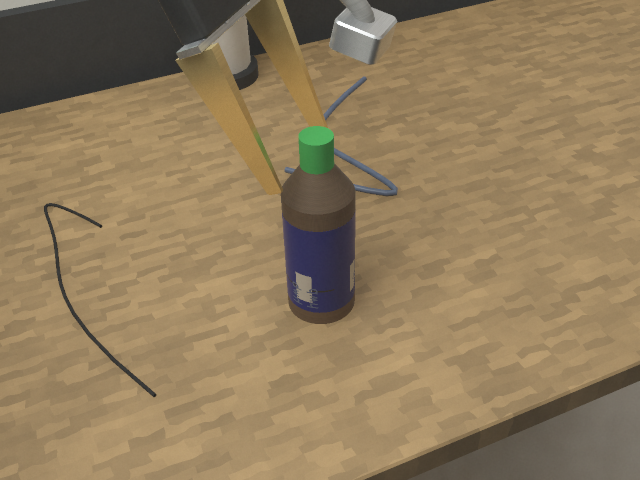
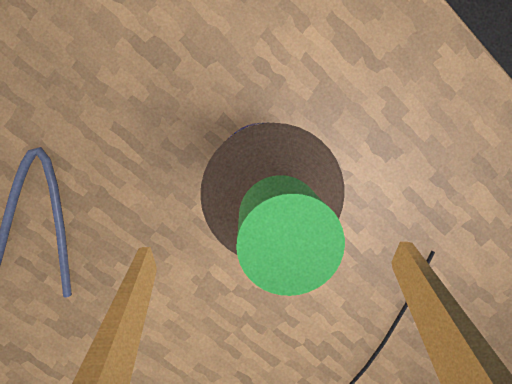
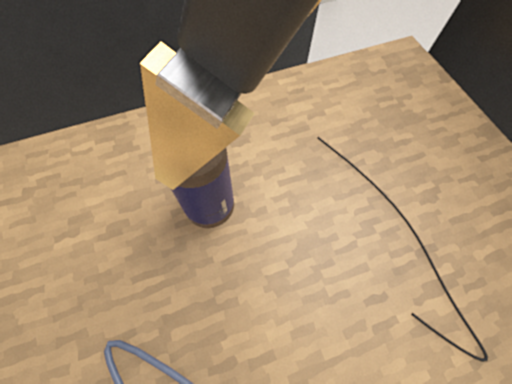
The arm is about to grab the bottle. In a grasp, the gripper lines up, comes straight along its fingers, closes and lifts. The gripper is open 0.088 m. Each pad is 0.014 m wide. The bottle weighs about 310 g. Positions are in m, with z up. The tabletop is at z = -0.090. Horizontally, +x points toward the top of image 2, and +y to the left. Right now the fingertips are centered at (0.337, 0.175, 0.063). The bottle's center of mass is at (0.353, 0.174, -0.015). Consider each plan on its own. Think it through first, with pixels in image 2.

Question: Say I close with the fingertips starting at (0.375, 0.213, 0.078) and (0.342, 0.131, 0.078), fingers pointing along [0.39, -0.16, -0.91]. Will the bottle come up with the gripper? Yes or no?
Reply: Open fingertips: (150, 153) and (418, 257)
Their height above the table: 0.168 m
Way in: clear.
The fingers overlap it by 0.020 m from their tips.
Width at the pads: 0.027 m
Once gripped, the pads press on it head-on.
Weight: about 310 g
Center of mass: (265, 176)
The pads can hold that.
Answer: Yes

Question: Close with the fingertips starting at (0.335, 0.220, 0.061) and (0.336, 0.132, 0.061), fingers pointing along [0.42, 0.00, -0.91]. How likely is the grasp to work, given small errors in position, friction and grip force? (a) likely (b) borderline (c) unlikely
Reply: Open fingertips: (153, 260) and (391, 254)
Their height above the table: 0.151 m
Way in: clear.
The fingers overlap it by 0.006 m from their tips.
They meet a corner or a slope.
That's too steep for friction to hold.
Answer: c

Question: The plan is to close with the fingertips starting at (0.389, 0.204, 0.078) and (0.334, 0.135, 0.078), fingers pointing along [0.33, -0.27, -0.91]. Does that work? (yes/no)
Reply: Open fingertips: (179, 103) and (403, 283)
Their height above the table: 0.168 m
Way in: clear.
The fingers overlap it by 0.019 m from their tips.
Width at the pads: 0.027 m
Once gripped, the pads press on it head-on.
Weight: about 310 g
Center of mass: (265, 176)
The pads can hold that.
Answer: yes
